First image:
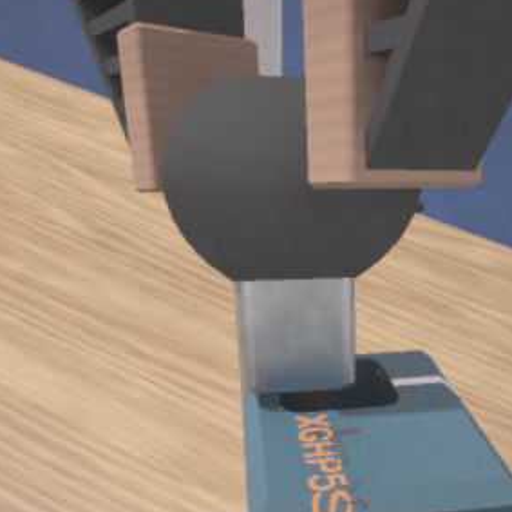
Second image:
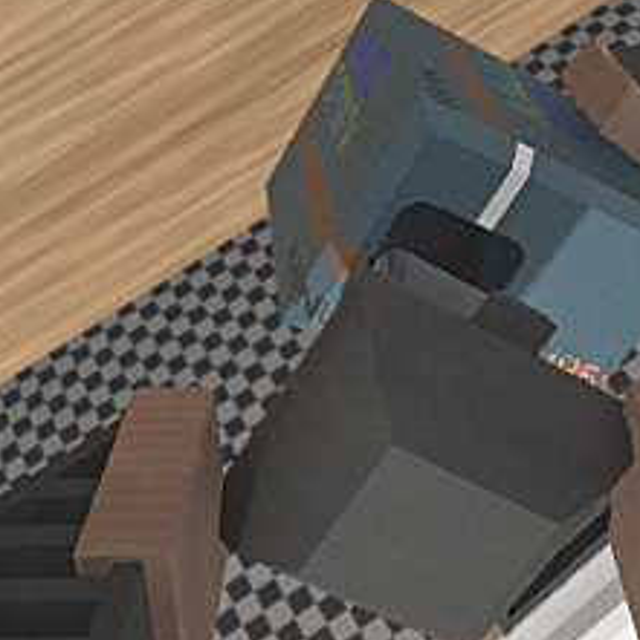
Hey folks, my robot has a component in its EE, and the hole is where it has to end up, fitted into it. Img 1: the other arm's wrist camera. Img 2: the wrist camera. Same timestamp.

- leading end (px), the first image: [296, 376]
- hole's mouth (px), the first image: [334, 383]
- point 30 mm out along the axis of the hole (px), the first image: [330, 130]
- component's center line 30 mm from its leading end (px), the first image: [285, 118]
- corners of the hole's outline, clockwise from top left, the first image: [274, 364], [378, 357], [402, 404], [282, 413]
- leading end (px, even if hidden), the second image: [412, 323]
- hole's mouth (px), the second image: [435, 280]
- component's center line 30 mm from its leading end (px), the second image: [425, 520]
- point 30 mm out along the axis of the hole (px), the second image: [508, 490]
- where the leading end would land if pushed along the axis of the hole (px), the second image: [410, 316]
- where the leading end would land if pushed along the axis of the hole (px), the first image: [296, 385]

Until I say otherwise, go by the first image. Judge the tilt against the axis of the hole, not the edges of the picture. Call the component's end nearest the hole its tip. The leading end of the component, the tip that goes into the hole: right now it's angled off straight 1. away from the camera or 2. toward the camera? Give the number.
2

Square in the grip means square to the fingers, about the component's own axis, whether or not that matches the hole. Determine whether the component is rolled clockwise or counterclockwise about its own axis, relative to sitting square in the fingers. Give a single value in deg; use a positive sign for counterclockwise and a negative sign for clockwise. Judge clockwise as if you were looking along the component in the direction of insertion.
-31

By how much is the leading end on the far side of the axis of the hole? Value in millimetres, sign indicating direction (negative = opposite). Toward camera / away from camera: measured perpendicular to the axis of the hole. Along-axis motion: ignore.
-0.5

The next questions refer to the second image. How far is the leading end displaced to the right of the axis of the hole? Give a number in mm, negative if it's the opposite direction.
-3.6
